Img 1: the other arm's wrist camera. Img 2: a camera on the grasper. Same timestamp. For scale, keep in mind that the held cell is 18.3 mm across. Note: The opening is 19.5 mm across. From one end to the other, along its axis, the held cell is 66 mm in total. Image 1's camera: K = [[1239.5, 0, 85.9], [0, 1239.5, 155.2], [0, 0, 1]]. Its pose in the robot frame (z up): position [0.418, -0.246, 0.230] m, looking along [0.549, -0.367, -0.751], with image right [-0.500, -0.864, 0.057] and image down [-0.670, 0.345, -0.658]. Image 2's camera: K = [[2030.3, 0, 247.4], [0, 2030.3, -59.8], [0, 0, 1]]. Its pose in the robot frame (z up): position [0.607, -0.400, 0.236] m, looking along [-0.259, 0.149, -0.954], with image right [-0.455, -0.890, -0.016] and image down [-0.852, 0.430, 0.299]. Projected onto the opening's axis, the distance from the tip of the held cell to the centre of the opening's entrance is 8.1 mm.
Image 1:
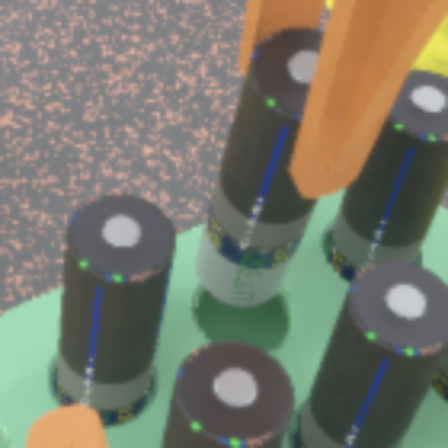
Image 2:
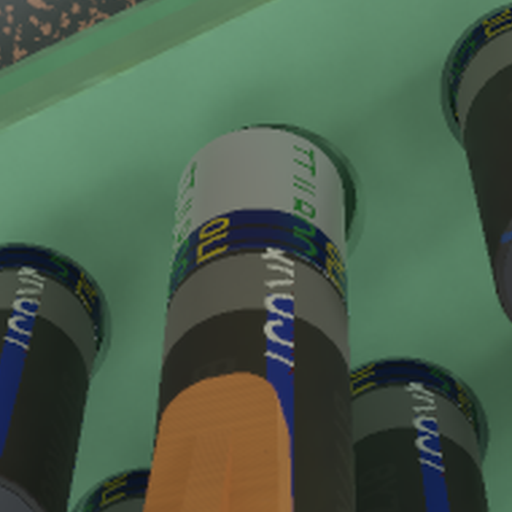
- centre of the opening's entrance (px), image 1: x=243, y=310
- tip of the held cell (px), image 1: x=240, y=265
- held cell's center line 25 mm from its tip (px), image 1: x=262, y=202
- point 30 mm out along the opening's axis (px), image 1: x=268, y=218
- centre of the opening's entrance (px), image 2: x=272, y=210
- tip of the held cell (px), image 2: x=260, y=197
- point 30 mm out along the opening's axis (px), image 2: x=271, y=337
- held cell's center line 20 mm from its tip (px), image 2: x=257, y=306
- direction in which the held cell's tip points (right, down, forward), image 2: [0.02, -0.44, 0.90]
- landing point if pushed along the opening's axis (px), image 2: x=261, y=167
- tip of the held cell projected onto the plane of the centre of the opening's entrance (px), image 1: x=234, y=289
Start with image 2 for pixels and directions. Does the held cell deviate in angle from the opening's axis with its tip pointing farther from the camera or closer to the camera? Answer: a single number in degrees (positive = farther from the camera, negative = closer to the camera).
-8
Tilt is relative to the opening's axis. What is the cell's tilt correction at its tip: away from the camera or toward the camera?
The tip needs 8° away from the camera.
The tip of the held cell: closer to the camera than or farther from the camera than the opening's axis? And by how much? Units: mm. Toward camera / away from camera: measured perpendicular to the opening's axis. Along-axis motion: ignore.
5.3 mm closer
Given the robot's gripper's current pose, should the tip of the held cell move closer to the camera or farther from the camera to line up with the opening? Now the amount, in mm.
5.3 mm farther
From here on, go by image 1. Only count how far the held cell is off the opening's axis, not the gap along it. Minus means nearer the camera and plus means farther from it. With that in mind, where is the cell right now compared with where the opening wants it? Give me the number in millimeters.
+4.6 mm
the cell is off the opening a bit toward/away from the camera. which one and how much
away, 4.6 mm
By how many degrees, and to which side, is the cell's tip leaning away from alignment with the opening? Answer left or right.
3 degrees, left
